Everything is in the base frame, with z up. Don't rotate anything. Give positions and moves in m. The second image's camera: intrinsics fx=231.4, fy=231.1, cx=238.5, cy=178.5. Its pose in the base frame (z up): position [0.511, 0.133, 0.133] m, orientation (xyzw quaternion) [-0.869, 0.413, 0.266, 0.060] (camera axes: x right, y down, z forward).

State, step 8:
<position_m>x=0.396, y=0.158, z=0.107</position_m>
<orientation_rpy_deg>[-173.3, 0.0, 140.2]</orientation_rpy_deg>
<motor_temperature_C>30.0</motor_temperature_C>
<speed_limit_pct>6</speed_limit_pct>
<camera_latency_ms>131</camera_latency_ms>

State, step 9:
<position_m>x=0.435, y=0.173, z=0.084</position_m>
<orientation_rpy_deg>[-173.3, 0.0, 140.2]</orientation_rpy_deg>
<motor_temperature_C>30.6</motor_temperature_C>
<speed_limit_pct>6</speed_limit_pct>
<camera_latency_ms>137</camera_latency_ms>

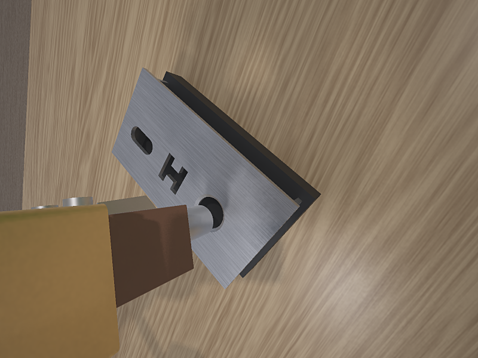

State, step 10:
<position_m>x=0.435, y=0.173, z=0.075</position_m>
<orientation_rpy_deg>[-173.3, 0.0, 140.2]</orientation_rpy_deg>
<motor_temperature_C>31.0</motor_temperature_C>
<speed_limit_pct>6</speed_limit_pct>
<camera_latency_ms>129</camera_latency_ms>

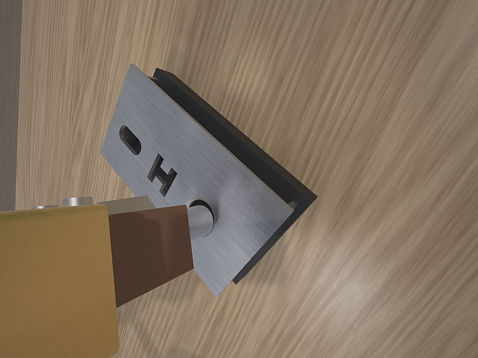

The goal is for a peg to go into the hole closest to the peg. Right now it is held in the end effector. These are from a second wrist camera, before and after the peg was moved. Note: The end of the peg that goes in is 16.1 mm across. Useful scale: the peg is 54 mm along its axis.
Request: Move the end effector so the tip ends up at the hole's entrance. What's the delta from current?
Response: x=-0.004, y=0.004, z=-0.003
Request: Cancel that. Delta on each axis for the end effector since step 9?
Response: x=0.000, y=0.000, z=-0.009
